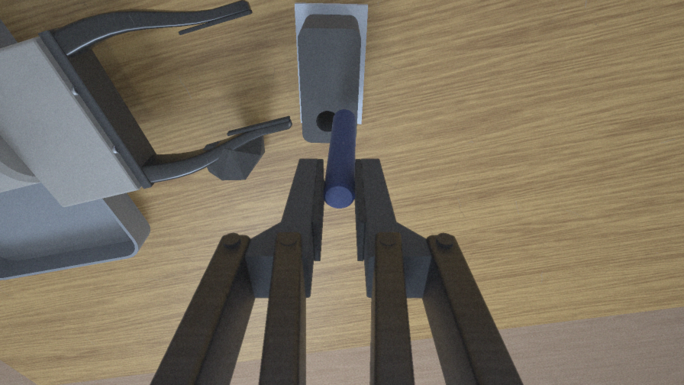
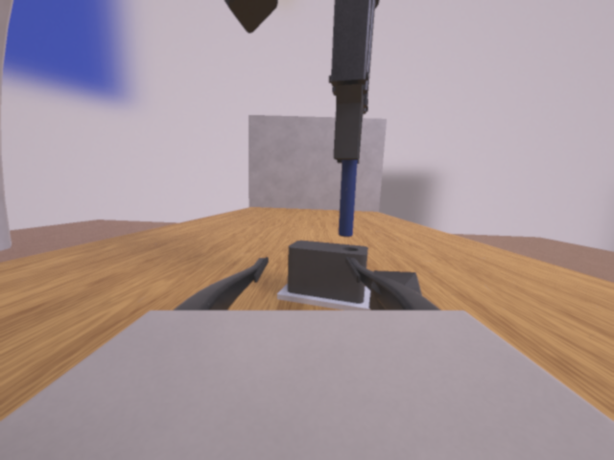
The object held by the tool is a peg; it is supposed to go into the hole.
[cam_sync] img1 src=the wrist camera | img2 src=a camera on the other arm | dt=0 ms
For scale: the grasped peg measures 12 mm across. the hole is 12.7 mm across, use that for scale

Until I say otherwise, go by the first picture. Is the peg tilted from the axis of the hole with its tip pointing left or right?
right
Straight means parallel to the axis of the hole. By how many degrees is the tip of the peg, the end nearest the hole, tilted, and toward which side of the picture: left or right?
2.1° to the right
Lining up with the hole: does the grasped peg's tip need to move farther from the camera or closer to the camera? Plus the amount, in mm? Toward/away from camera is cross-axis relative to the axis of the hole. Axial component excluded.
farther, 6 mm
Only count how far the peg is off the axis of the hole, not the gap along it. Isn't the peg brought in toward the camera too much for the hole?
Yes
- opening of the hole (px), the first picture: [327, 121]
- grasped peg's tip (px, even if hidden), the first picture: [344, 119]
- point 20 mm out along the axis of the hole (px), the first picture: [326, 138]
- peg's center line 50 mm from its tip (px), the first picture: [340, 169]
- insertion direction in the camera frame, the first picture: [0.00, -0.59, 0.81]
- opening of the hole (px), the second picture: [350, 249]
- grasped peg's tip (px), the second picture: [345, 235]
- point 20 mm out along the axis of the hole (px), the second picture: [352, 223]
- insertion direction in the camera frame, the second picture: [-0.04, 0.99, 0.16]
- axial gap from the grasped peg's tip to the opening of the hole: 9 mm
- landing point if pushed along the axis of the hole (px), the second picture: [344, 246]
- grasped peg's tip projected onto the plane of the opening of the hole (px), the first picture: [344, 112]
